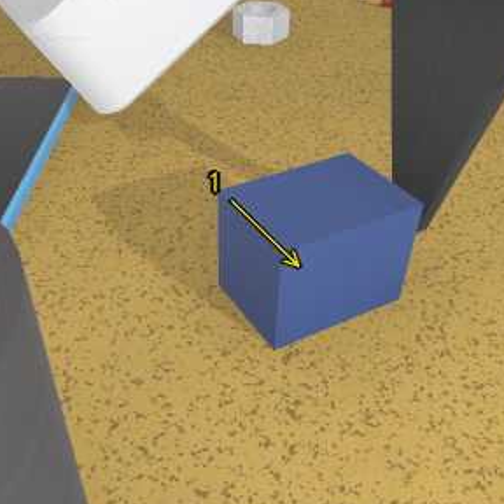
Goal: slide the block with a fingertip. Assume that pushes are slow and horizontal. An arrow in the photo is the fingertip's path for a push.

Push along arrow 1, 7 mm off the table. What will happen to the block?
It slides along with almost no turn.
